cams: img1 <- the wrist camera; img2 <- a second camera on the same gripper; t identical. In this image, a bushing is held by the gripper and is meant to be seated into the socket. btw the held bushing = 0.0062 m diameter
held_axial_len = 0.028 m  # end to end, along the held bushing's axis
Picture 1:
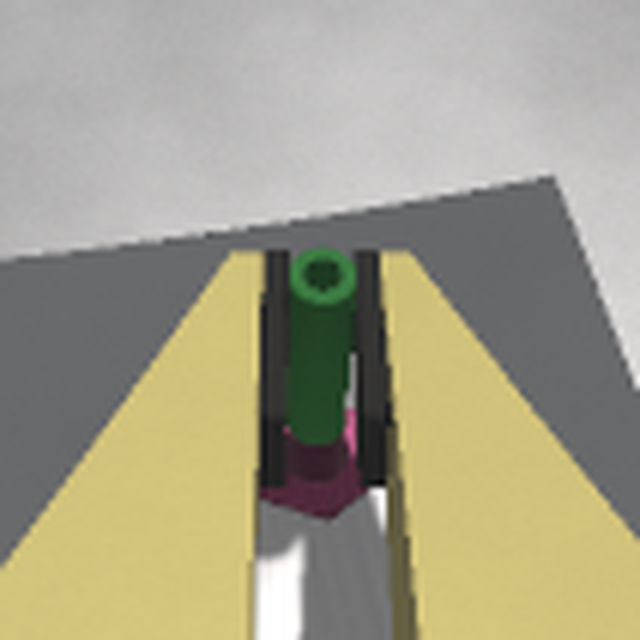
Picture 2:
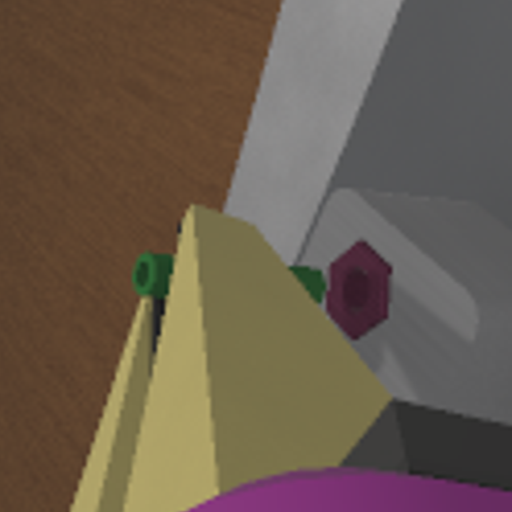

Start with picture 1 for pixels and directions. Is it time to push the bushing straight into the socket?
Yes. It's lined up and straight, so guide it straight in.

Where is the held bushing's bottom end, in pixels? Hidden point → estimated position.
(316,420)

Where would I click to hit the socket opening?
(315,452)

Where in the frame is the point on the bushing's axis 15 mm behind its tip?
(319,349)

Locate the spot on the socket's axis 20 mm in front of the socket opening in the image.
(319,362)

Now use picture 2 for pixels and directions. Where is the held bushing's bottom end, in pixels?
(312,287)

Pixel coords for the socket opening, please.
(353,290)

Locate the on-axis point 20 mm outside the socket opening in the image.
(243,283)

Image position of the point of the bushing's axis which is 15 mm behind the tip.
(227,281)

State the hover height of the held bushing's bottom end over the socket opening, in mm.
8 mm

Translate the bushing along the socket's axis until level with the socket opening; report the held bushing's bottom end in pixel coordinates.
(353,290)

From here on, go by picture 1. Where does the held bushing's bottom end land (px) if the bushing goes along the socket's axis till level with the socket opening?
(315,452)
